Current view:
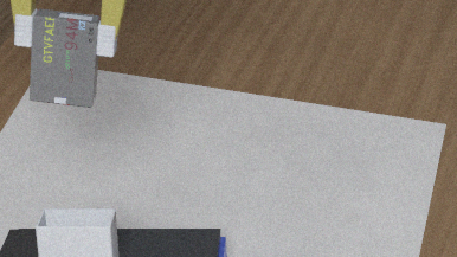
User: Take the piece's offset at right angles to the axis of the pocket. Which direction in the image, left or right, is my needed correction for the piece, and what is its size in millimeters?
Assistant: Right, 1.2 mm
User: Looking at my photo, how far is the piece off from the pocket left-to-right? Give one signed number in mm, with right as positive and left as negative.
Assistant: -1.2 mm
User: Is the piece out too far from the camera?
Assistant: No
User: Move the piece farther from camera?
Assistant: Yes
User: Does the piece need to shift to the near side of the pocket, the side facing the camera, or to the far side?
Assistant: far
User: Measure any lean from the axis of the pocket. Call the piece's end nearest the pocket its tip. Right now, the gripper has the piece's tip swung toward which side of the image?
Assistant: Left
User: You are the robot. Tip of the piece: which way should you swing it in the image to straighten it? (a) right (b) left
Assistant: a
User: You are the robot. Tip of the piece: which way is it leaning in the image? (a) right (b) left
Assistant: b
